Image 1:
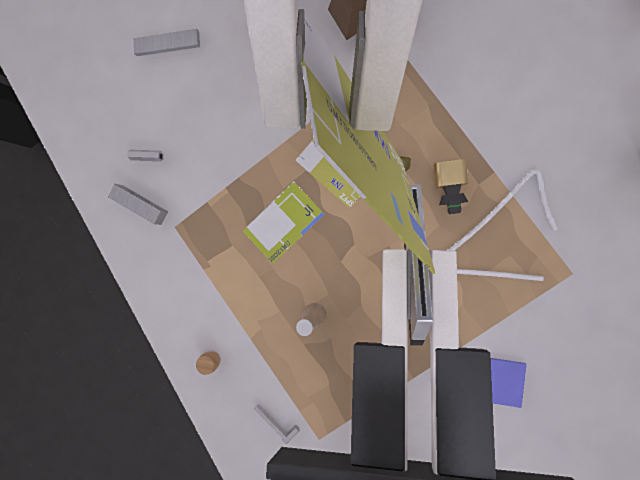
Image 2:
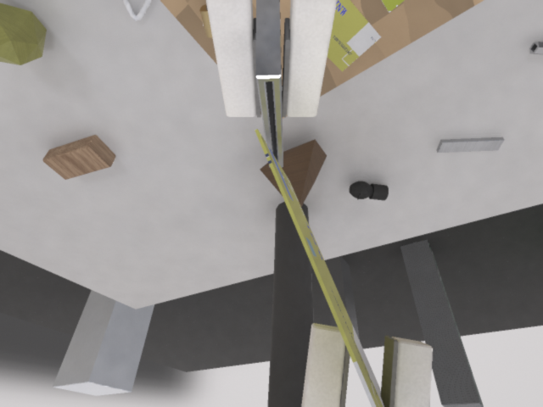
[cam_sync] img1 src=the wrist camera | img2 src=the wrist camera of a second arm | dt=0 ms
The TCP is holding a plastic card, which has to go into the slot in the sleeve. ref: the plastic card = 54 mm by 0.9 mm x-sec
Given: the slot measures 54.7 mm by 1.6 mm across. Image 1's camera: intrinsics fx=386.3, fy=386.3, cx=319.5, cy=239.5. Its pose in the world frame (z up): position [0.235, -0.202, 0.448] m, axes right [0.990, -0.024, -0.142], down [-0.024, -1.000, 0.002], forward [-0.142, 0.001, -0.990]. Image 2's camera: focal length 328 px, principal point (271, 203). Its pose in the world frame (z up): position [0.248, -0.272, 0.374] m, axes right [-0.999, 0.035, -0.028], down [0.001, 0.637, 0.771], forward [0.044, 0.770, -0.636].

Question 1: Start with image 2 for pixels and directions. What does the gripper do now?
Tilt the plastic card's tail end 21° left and 2° away from the camera, pivoting on its tip. Roll it 10° clockwise, as seen from its tail end. Shift the plastic card 1 mm left and 14 mm toward the camera. Then push it straight in.

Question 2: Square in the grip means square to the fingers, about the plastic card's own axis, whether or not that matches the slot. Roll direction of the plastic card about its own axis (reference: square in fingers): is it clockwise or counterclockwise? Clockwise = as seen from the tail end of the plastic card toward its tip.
Counterclockwise

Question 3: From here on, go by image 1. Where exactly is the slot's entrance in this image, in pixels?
(419, 247)

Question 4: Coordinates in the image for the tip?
(416, 212)

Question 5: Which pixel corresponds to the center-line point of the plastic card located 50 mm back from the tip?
(365, 144)

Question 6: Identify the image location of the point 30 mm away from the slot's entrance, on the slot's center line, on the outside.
(425, 209)

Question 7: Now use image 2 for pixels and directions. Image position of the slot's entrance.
(273, 134)

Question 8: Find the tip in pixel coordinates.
(275, 160)

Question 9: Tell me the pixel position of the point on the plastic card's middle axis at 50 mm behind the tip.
(334, 297)

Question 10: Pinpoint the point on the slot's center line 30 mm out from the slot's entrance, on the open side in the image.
(274, 228)

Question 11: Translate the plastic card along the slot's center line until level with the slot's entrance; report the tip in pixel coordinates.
(275, 152)

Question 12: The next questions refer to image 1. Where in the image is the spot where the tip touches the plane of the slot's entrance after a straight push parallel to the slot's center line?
(416, 216)
